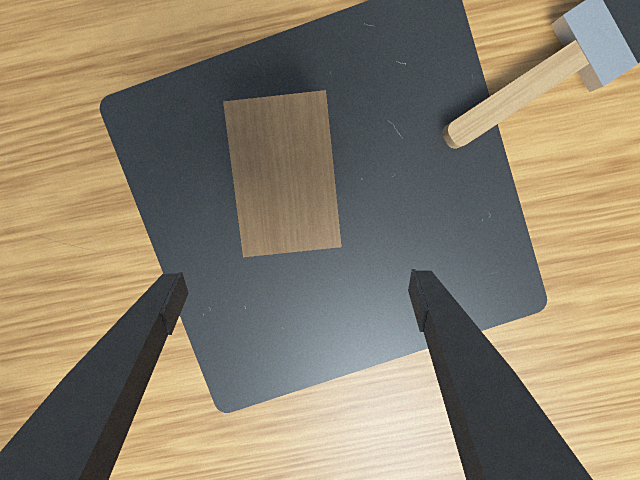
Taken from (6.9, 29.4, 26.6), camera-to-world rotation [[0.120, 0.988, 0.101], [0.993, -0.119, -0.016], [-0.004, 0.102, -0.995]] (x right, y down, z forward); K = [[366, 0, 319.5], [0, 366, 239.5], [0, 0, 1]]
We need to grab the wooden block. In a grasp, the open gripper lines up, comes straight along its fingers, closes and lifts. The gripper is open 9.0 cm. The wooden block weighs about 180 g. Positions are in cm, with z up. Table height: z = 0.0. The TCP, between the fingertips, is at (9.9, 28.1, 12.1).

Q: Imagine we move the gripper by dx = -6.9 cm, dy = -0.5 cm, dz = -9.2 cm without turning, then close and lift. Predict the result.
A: It's held firmly, and lifts cleanly.

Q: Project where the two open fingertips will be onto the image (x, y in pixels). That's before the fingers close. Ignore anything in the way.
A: (214, 145) and (356, 143)

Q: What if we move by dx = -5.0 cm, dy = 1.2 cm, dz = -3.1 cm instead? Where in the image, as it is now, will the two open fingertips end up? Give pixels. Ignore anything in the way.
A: (218, 162) and (409, 159)

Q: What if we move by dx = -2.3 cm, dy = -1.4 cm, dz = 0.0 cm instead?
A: (142, 230) and (369, 227)

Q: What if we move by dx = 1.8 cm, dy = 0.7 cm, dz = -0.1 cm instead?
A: (211, 321) and (431, 318)

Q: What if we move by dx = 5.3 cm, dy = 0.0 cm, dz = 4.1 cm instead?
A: (163, 479) and (458, 477)
